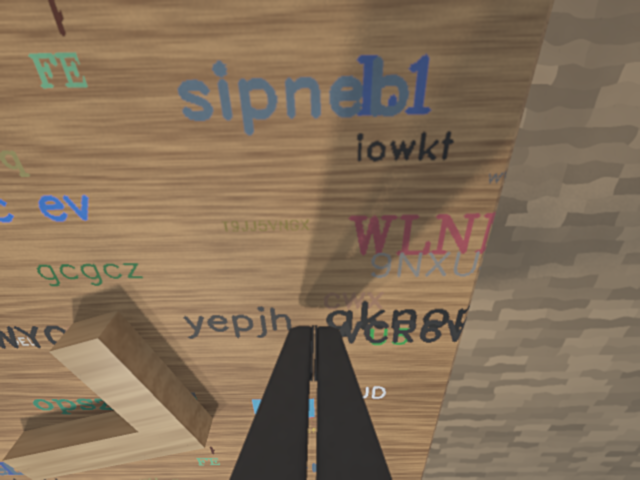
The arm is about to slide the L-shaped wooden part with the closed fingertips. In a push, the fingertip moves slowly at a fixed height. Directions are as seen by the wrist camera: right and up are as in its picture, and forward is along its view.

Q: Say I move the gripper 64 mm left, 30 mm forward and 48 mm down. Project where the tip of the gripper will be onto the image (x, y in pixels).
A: (168, 421)

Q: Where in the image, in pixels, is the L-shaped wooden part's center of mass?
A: (115, 418)

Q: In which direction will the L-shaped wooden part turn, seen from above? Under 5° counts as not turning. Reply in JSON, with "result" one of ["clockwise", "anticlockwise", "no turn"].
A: {"result": "clockwise"}

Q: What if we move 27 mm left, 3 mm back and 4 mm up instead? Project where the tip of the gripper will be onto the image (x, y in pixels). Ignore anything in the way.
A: (235, 318)

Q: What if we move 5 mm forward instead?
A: (314, 325)
